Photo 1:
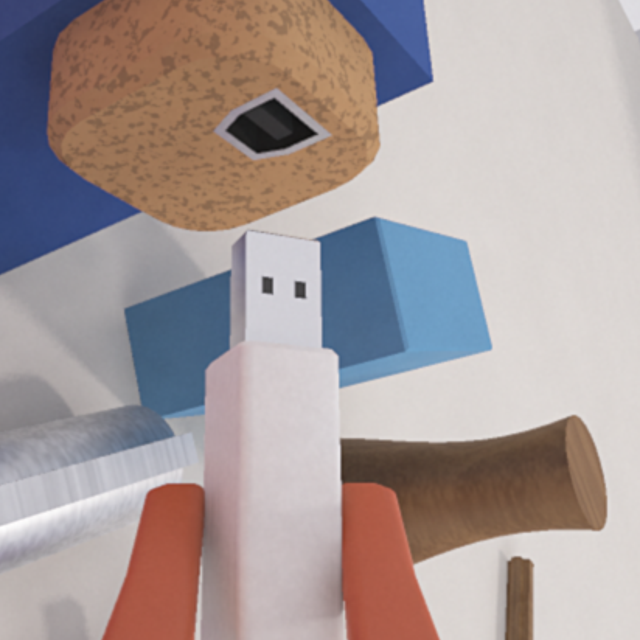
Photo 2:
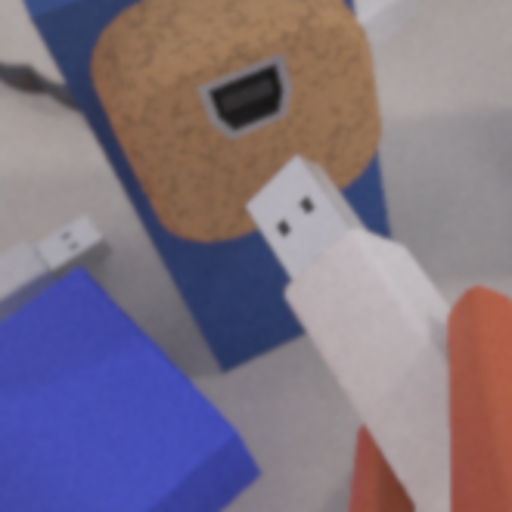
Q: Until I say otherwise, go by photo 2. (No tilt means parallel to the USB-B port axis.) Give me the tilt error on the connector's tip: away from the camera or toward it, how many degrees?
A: Toward the camera, 6°
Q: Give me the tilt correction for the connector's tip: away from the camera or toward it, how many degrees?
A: Away from the camera, 6°
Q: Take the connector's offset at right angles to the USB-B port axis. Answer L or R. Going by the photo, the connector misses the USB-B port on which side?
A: L
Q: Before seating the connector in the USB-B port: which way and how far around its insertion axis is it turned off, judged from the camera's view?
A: counterclockwise 31°
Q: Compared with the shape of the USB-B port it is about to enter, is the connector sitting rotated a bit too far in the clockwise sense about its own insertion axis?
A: No
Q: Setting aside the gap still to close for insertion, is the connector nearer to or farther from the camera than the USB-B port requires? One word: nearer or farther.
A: nearer
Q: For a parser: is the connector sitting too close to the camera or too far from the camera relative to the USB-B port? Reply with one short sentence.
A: It is too close to the camera.
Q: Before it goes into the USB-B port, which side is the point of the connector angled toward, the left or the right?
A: It's angled toward the left.
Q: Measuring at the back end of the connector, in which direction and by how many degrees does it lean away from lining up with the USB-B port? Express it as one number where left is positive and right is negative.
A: -3°
